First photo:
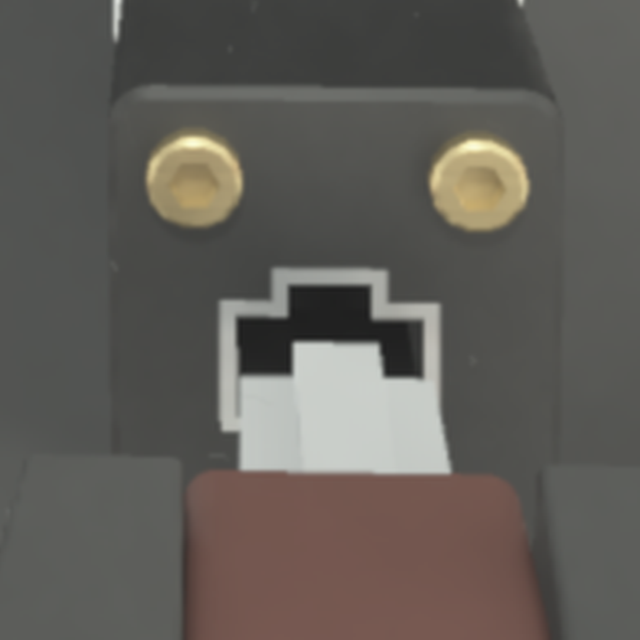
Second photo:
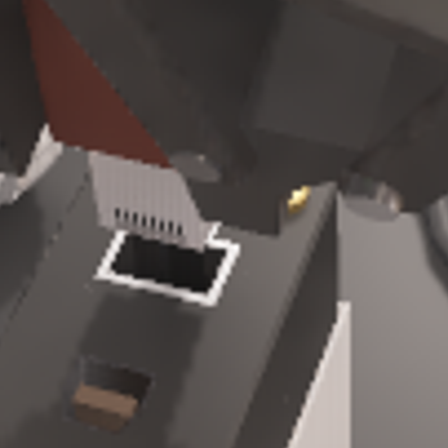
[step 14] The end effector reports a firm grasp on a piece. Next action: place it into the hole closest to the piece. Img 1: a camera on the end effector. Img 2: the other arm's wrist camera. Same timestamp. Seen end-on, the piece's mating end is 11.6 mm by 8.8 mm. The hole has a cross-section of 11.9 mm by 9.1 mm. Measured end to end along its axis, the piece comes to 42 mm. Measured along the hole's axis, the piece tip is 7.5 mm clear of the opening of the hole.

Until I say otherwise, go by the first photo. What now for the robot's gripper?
It's lined up and straight, so push it straight in.
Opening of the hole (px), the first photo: (329,367)
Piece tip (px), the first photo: (335,427)
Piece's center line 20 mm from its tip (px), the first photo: (356,625)
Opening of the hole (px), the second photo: (168,260)
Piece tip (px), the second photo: (162,216)
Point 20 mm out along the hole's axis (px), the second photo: (151,137)
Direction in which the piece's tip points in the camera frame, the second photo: [0.04, 0.64, 0.77]
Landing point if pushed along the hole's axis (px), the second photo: (168,260)
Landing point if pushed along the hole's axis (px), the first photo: (329,366)
